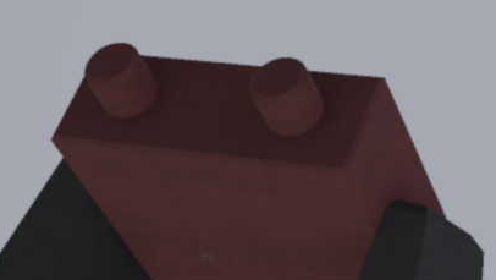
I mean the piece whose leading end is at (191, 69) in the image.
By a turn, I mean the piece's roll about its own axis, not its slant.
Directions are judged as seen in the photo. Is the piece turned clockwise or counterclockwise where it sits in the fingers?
counterclockwise
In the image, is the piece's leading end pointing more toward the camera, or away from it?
toward
